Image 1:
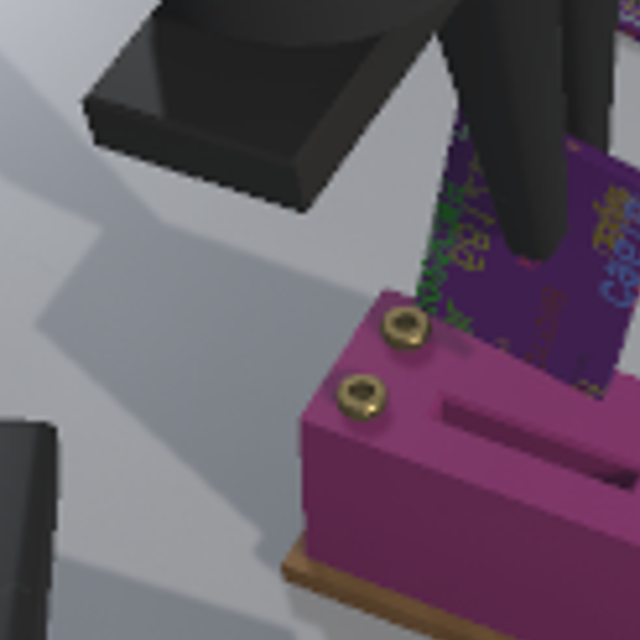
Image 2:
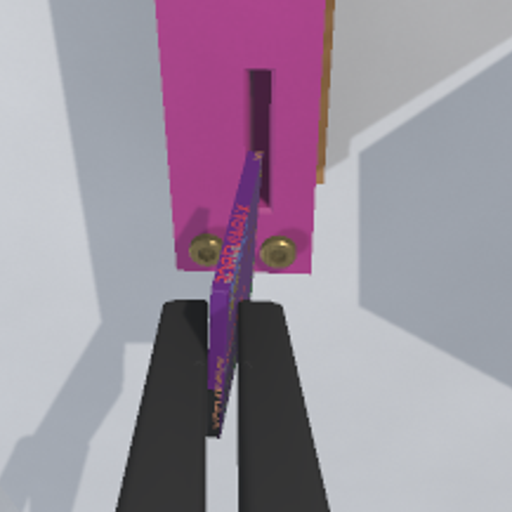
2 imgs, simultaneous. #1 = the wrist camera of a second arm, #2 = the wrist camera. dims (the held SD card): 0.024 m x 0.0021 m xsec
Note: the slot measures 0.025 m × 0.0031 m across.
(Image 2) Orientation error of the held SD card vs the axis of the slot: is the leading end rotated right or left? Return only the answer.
Right

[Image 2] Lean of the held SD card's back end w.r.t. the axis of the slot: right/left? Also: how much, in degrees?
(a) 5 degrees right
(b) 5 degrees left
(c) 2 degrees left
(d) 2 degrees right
b

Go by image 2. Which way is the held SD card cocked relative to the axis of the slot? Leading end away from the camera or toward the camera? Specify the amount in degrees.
Away, 7 degrees

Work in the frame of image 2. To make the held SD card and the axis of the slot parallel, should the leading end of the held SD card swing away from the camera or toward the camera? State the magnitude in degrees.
Toward, 7 degrees

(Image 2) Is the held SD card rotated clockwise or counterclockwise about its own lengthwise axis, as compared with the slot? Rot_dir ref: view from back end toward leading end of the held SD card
Clockwise

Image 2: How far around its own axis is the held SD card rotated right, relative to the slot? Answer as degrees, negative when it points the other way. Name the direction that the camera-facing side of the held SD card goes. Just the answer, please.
3

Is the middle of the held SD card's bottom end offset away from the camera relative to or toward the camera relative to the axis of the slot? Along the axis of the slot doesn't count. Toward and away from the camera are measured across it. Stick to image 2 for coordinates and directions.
Away

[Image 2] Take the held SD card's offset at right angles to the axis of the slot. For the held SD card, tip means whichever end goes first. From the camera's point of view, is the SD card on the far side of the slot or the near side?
The far side
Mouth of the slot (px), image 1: [535, 441]
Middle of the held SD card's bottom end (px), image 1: [510, 348]
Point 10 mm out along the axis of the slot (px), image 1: [538, 385]
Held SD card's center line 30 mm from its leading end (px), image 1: [563, 154]
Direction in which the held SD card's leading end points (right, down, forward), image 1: [-0.14, 0.59, 0.79]
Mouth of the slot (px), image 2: [259, 145]
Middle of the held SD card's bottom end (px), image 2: [250, 224]
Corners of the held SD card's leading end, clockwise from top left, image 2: [247, 150], [263, 152], [252, 291], [238, 289]
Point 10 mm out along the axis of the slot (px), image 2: [256, 188]
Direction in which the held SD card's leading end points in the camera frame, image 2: [0.15, -0.65, 0.74]
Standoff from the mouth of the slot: 13.3 mm
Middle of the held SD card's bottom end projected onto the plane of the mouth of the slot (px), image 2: [254, 167]
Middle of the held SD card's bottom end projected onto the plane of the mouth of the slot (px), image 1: [506, 425]
